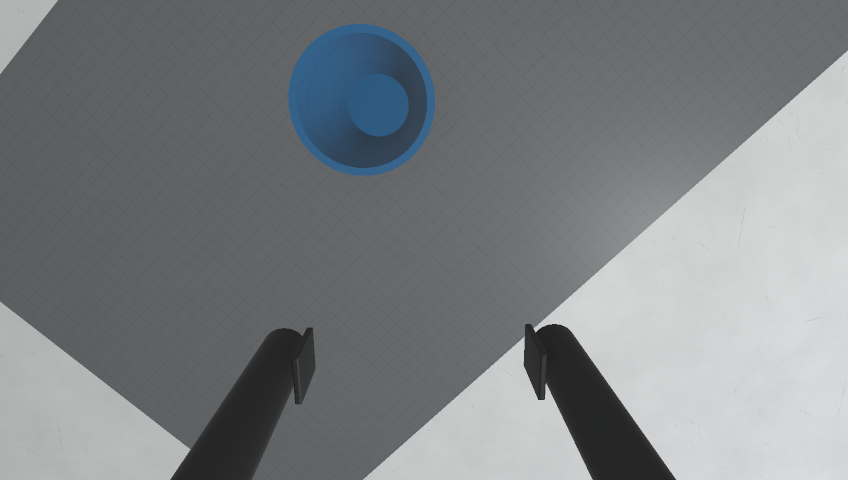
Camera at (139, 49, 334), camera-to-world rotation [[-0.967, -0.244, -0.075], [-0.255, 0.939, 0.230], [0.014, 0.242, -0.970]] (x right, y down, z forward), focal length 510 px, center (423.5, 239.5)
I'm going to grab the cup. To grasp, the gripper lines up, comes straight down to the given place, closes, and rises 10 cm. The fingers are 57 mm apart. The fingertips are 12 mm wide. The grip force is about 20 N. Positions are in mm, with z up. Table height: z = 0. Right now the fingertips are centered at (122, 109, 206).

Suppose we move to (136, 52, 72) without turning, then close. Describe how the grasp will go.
It's held firmly, and lifts cleanly.
